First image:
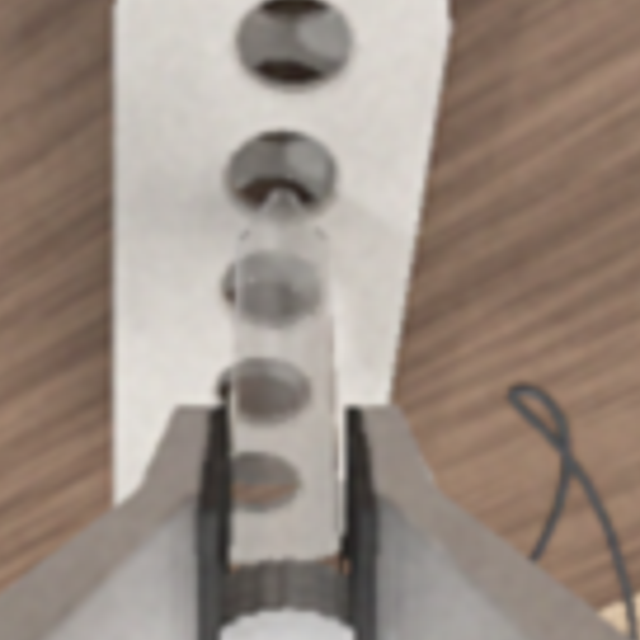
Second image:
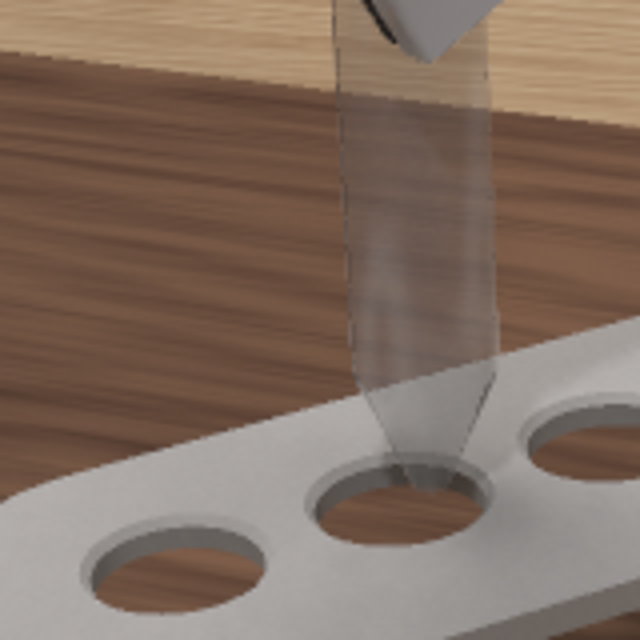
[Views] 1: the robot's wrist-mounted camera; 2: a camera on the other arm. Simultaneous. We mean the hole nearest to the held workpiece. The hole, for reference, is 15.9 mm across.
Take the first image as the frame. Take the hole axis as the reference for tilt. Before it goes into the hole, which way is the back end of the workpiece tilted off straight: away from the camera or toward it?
The back end is tilted 2° away from the camera.

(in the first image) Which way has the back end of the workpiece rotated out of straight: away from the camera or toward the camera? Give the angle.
Away from the camera, 2°

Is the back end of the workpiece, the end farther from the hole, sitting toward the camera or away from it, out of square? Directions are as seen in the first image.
Away from it

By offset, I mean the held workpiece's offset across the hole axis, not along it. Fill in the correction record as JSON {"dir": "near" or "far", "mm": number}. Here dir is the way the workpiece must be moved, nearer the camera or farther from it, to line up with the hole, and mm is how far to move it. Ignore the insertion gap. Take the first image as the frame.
{"dir": "near", "mm": 3.4}

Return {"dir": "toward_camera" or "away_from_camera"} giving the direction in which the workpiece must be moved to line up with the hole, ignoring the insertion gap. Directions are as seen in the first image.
{"dir": "toward_camera"}
